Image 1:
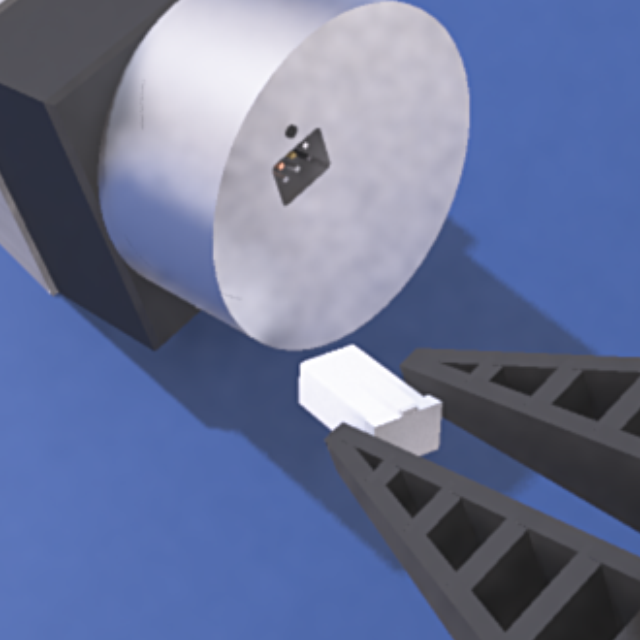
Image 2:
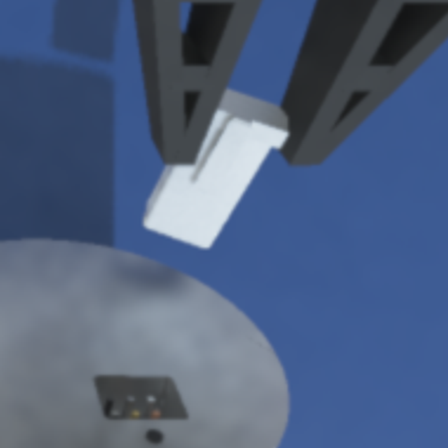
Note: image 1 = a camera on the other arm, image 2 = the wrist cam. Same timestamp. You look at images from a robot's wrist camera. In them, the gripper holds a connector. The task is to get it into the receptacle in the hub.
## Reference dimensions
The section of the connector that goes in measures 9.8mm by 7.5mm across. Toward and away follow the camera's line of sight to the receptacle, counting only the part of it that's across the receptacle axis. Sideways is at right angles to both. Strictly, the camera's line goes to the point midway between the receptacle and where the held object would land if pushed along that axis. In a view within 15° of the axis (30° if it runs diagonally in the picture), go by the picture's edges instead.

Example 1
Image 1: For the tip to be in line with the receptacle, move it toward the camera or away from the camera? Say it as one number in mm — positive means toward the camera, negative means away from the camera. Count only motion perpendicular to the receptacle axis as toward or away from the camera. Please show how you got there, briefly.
Image 1: tip at x=326, y=373, receptacle at x=301, y=167
Image 2: tip at x=176, y=225, receptacle at x=139, y=397
Let g be the gap along the axis, d the offset away from image 1's camera, and s the offset downward in image 1
s ≈ 25.4 mm
In image 1 it looks 15.3 mm out along the axis: 0.79 g + 0.62 d - 0.05 s = 15.3
In image 2 it looks -2.9 mm across the axis (right is positive): -0.84 d + 0.54 s = -2.9
Solving: g = 5.5 mm, d = 19.8 mm
So: 19.8

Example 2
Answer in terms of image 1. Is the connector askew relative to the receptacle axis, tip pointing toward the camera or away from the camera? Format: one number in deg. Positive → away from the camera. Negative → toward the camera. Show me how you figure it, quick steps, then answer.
Tip at x=326, y=373
10 mm back along its center line: x=369, y=408
If it were straight, that would be at x=379, y=403
The difference has a component of 5.5 px toward the camera
At about 3.91 px/mm, that's 5.5 / 3.91 = 1.4 mm
Its tail end leans asin(1.4 / 10) = 8° that way, so its tip points away from the camera
So: 8

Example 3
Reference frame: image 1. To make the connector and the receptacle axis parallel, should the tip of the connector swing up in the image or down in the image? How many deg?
down, 7°

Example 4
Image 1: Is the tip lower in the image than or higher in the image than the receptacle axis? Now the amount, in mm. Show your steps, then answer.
Tip at x=326, y=373, receptacle at x=301, y=167
Gap along the axis ≈ 5.8 mm
Pushed straight in, it lands at x=297, y=357
Its miss has a component of 173.6 px down in the image
Scale that way ≈ 6.84 px/mm
Offset = 173.6 / 6.84 = 25.4 mm
So: lower, 25.4 mm

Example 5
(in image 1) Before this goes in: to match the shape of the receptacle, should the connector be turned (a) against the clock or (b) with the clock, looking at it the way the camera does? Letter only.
a

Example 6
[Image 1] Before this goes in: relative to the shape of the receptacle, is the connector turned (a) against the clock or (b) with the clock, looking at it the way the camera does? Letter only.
b

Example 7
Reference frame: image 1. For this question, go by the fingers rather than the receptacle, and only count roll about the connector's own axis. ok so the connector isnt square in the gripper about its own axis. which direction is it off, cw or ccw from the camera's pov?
cw

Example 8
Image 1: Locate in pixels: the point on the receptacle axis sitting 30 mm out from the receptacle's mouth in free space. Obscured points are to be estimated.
x=481, y=240

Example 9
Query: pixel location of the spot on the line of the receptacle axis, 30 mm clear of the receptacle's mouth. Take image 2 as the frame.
x=221, y=161

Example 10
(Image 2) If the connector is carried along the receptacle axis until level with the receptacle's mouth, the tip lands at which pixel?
x=165, y=259
